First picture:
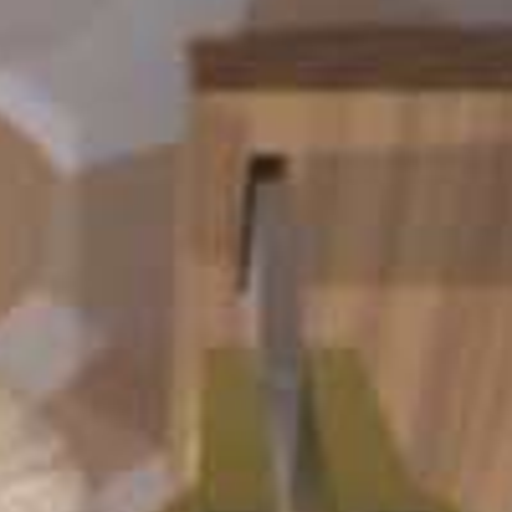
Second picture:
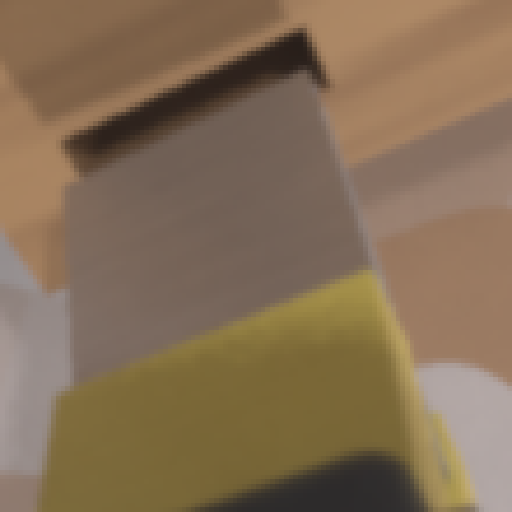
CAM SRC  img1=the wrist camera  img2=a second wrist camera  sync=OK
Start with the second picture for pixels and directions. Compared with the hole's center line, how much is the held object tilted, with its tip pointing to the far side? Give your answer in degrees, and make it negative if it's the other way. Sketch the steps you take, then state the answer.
If it were straight, the held object would be seen about 29° from end-on
It's seen about 34° from end-on
Its tail end leans 34 - 29 = 5° to the far side, so its tip points to the near side
So: -5
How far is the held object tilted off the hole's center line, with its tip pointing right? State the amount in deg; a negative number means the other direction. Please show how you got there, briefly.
Tip at [193, 150]
20 mm back along its center line: [220, 295]
If it were straight, that would be at [201, 280]
The difference has a component of 18.2 px right
At about 12.87 px/mm, that's 18.2 / 12.87 = 1.4 mm
Its tail end leans asin(1.4 / 20) = 4° that way, so its tip points left
So: -4
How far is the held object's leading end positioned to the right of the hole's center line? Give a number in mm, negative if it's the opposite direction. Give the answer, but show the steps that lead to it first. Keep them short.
Tip at [193, 150], hole at [192, 115]
Gap along the axis ≈ 6.6 mm
Pushed straight in, it lands at [191, 115]
Its miss has a component of 0.7 px left
Scale that way ≈ 10.64 px/mm
Offset = 0.7 / 10.64 = 0.1 mm
So: -0.1
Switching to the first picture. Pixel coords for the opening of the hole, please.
[264, 225]
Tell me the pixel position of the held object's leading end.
[269, 248]
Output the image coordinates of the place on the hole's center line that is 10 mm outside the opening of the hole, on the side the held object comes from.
[271, 261]
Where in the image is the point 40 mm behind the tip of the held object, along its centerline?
[273, 431]
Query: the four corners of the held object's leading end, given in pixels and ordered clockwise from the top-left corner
[257, 179], [294, 181], [279, 312], [245, 310]
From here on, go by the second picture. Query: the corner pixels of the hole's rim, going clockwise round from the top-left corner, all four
[58, 142], [303, 26], [330, 87], [91, 195]
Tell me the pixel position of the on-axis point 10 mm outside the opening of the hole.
[195, 170]
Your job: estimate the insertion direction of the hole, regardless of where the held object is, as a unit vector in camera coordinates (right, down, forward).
[0.00, -0.67, 0.74]
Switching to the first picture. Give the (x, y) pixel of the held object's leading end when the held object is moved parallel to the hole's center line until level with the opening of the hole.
[264, 225]
